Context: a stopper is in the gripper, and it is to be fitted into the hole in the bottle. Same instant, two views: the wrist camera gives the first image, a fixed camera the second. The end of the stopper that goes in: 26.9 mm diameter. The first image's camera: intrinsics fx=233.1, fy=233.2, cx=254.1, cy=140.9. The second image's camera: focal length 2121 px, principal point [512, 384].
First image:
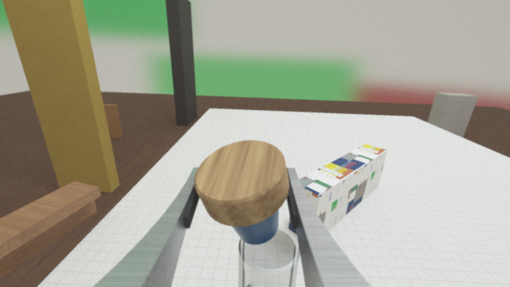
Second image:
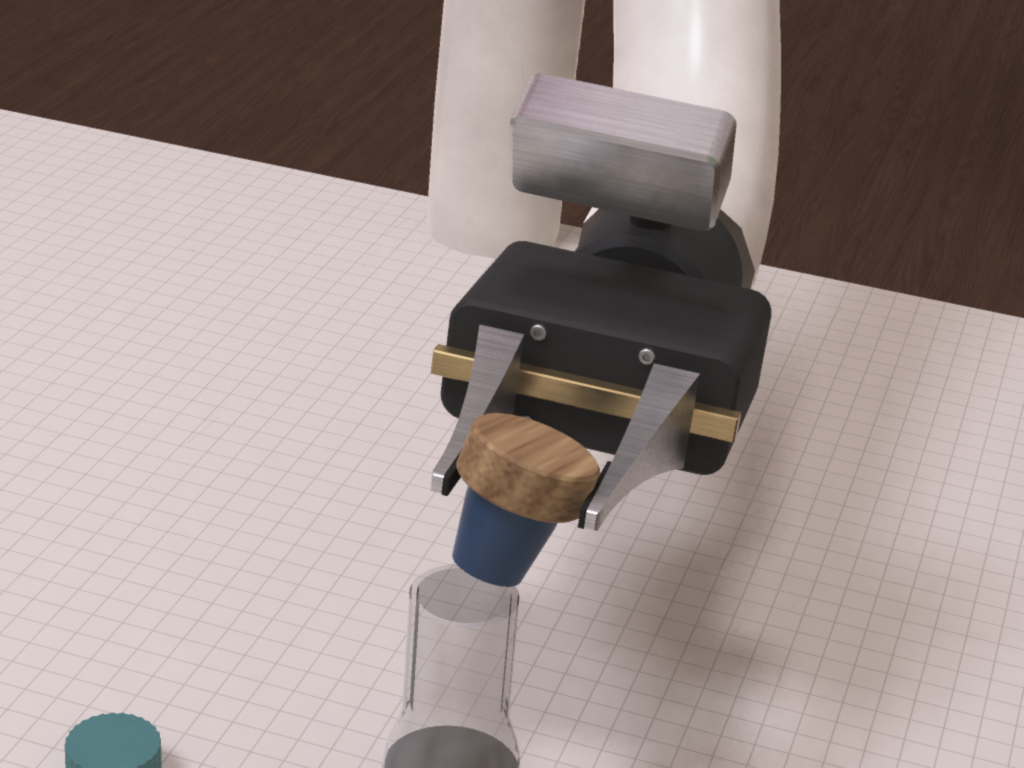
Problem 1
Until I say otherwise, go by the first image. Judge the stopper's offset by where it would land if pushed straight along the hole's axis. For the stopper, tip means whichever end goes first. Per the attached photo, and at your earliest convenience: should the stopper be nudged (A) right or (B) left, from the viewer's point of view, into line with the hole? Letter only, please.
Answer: A

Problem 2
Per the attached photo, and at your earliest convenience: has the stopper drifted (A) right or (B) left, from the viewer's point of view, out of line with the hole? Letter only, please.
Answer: B

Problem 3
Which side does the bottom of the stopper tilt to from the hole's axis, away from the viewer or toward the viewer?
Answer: Away

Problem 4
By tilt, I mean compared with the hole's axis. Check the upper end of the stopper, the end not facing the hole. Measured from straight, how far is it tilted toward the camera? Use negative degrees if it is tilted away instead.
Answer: 15°

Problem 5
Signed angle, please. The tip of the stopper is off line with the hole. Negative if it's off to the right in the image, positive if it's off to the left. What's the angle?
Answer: -13°
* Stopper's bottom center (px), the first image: [257, 225]
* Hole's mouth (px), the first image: [269, 246]
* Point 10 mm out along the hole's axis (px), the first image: [270, 230]
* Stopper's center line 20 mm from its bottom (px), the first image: [249, 198]
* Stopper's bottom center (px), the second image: [486, 566]
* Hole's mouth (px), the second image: [464, 594]
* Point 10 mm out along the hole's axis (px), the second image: [466, 565]
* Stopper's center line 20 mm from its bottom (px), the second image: [512, 505]
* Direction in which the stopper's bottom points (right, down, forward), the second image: [-0.36, 0.88, 0.31]
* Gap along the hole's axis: 12.0 mm
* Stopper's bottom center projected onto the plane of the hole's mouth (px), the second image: [484, 602]
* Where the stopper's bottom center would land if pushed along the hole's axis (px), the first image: [256, 243]
